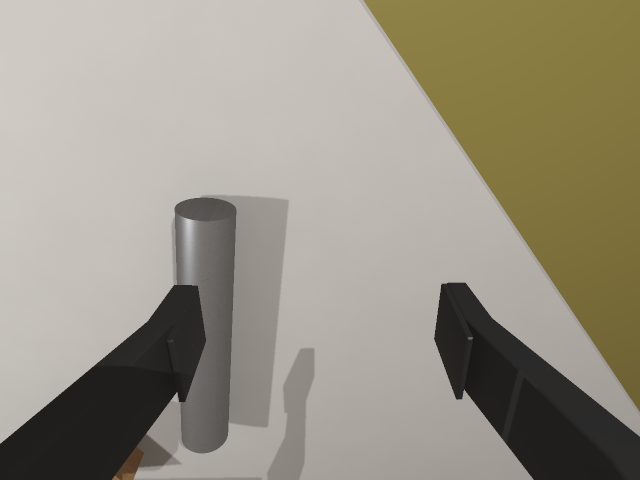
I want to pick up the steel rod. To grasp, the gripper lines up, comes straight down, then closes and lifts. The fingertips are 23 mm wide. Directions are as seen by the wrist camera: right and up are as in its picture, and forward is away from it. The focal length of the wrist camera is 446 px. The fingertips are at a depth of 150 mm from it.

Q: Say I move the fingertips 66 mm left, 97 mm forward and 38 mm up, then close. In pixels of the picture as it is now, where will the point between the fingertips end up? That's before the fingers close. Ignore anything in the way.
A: (201, 214)

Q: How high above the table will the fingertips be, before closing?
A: 27 mm

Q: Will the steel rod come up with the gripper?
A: No.

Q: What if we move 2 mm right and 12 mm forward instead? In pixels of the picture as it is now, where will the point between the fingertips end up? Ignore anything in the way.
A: (325, 307)

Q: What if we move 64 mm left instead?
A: (128, 312)
